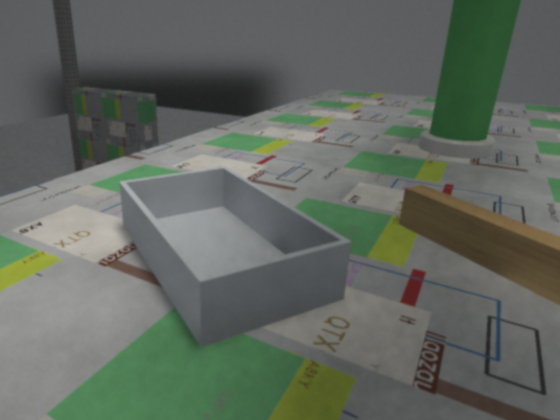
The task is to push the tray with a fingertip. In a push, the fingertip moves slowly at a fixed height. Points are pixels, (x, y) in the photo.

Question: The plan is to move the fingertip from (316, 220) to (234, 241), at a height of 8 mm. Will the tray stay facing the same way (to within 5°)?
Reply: Yes
